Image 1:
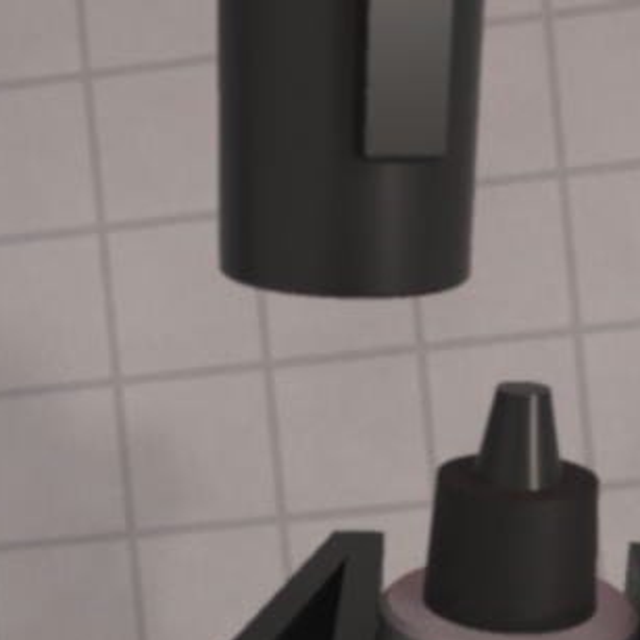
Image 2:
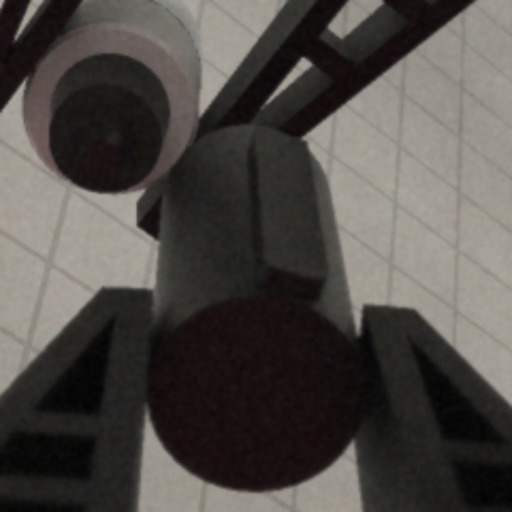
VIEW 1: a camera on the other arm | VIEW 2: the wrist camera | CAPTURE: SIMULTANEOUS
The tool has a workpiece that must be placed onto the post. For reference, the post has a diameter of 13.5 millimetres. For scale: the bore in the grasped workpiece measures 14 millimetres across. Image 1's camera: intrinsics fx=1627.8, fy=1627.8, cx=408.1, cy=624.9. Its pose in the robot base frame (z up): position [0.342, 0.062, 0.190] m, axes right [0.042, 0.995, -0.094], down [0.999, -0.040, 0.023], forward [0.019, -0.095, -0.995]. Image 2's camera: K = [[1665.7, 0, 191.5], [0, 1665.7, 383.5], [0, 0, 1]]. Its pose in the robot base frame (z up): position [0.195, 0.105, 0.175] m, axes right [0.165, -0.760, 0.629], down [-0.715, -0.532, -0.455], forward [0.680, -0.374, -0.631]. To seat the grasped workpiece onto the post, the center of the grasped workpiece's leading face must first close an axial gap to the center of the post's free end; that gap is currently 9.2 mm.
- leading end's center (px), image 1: [344, 274]
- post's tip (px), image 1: [523, 387]
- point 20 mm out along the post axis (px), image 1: [543, 102]
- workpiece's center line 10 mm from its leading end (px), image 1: [348, 118]
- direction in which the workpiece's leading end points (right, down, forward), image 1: [-0.04, 0.92, 0.39]
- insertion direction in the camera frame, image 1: [-0.04, 0.92, 0.39]
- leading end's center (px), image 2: [246, 205]
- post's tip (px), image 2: [101, 159]
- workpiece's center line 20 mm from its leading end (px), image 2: [250, 283]
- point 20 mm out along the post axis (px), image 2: [88, 227]
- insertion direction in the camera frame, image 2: [0.01, -0.44, 0.90]
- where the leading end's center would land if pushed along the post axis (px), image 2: [245, 175]
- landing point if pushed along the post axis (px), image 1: [341, 408]
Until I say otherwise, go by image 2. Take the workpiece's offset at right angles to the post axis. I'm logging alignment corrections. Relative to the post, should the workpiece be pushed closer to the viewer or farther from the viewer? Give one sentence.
It should be pushed closer to the viewer.
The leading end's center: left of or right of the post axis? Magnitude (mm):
15.0 mm right
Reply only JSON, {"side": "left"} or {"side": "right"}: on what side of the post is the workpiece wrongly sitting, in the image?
{"side": "right"}
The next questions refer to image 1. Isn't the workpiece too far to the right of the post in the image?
No
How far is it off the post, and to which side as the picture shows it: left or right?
12.9 mm to the left
